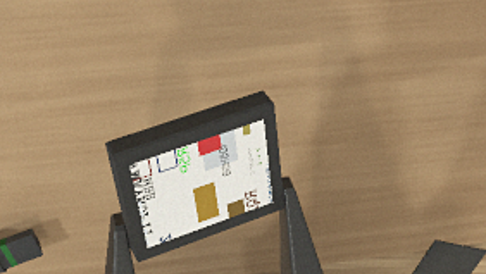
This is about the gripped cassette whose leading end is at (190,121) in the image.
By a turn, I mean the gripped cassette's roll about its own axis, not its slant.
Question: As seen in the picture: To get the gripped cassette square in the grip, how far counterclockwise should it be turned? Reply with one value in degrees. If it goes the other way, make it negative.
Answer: -10
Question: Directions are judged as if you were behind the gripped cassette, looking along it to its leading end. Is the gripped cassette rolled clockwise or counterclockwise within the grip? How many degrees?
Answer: 10° clockwise
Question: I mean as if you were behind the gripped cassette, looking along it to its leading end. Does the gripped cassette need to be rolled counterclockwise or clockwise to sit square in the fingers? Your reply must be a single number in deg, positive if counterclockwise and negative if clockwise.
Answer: +10
